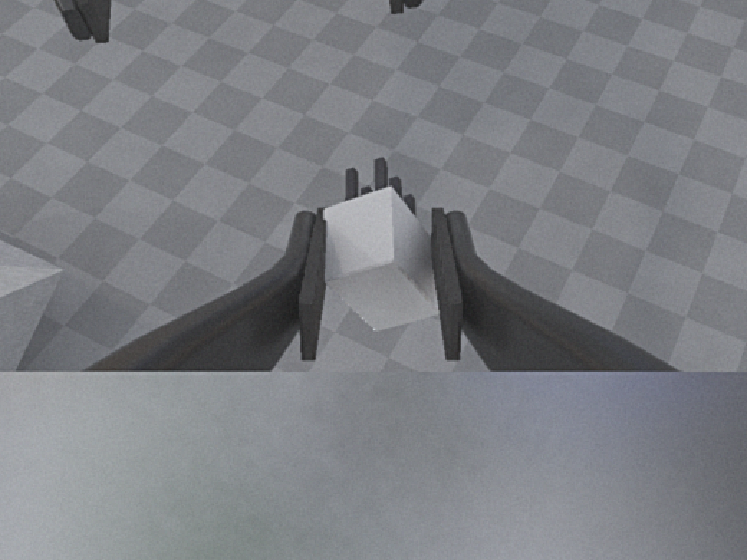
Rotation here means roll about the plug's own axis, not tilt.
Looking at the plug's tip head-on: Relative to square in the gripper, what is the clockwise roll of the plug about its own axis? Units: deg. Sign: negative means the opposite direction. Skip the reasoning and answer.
27

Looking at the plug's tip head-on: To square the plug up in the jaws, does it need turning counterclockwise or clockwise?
counterclockwise

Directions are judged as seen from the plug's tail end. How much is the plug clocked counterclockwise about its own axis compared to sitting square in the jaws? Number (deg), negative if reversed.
27
